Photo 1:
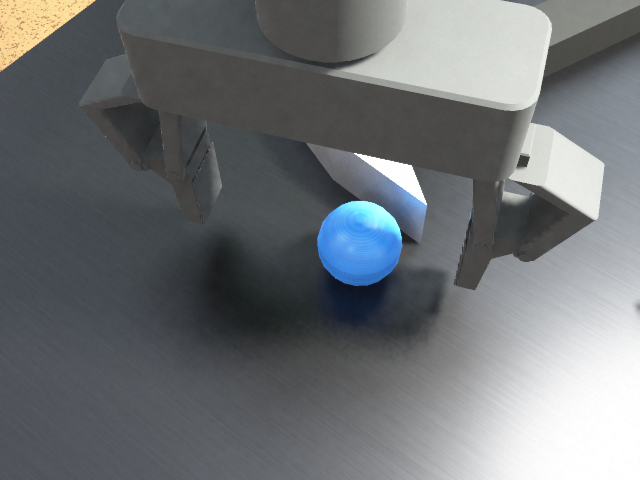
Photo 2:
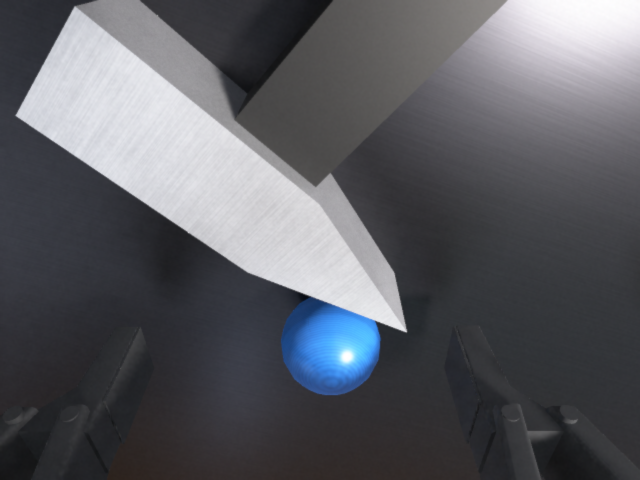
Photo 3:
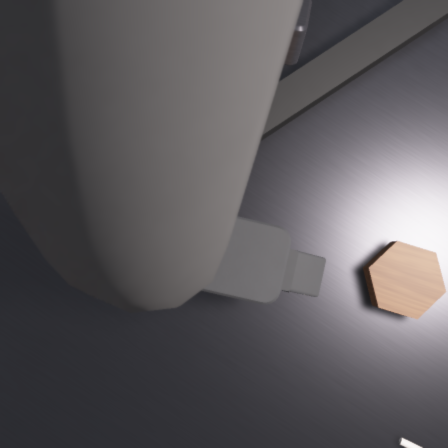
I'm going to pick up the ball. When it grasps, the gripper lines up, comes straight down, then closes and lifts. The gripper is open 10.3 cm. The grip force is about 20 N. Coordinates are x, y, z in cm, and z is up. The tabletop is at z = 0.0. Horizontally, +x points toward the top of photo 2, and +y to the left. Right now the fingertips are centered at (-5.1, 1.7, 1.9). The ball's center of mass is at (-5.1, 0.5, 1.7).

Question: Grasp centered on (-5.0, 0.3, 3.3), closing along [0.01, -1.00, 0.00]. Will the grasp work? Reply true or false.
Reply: false
